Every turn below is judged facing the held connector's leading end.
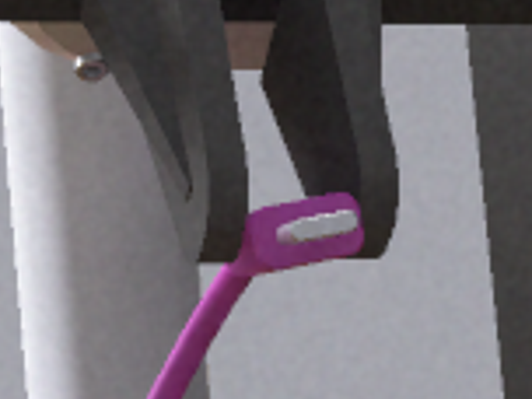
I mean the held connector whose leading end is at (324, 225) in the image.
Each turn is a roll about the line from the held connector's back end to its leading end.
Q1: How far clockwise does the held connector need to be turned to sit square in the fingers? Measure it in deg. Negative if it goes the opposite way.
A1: +9
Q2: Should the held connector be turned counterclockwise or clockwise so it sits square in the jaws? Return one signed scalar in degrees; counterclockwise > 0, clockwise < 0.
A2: -9
